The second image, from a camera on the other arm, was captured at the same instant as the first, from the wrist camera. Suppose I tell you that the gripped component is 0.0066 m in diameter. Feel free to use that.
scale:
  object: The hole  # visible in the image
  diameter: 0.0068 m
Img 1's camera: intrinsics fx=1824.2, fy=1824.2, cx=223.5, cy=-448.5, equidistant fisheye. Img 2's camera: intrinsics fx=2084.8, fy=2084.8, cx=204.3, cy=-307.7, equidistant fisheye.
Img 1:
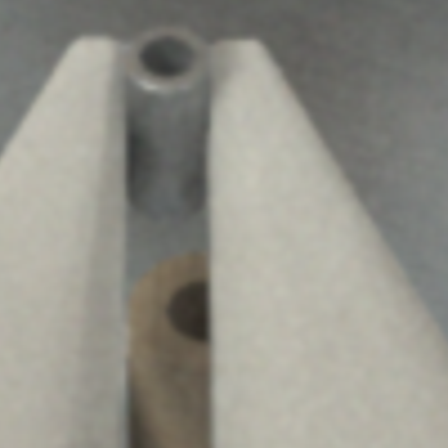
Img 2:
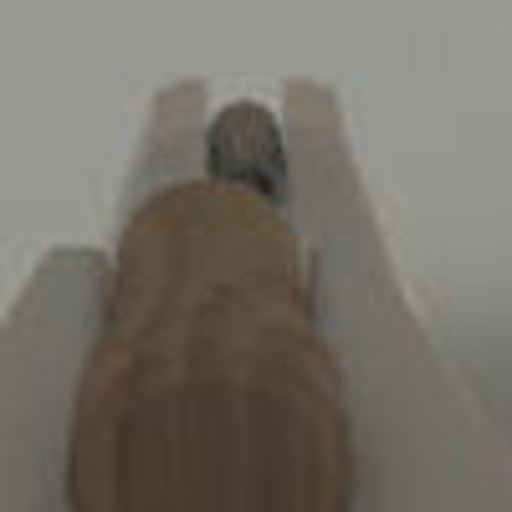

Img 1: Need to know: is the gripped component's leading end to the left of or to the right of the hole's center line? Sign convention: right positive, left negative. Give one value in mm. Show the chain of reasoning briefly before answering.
Leading end at (167, 191), hole at (205, 310)
Gap along the axis ≈ 17.4 mm
Pushed straight in, it lands at (166, 310)
Its miss has a component of 38.3 px left
Scale that way ≈ 11.4 px/mm
Offset = 38.3 / 11.4 = 3.4 mm
=> -3.4
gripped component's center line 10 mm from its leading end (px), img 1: (167, 112)
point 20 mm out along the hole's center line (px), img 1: (209, 172)
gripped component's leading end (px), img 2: (248, 191)
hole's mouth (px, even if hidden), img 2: (208, 264)
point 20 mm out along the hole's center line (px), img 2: (207, 182)
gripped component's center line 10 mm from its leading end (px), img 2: (245, 155)
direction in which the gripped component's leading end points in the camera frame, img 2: [0.00, 0.08, -1.00]
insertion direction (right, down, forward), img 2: [0.00, 0.08, -1.00]
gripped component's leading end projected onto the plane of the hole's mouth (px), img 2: (253, 263)
